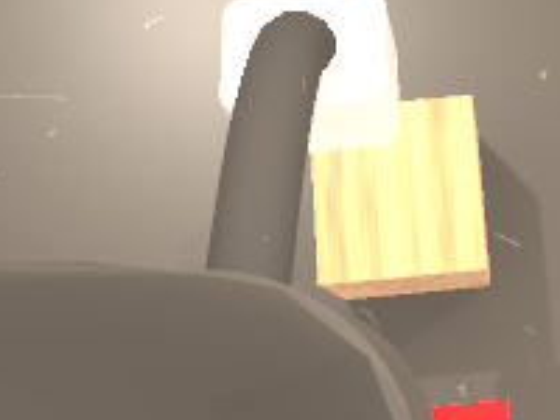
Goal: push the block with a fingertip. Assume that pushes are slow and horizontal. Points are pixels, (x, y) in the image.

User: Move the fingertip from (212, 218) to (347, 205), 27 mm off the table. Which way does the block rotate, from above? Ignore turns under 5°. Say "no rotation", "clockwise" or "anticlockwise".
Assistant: no rotation

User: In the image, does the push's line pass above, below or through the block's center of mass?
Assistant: Through it

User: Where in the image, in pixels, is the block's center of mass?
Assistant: (405, 202)

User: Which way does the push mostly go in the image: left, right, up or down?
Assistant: right
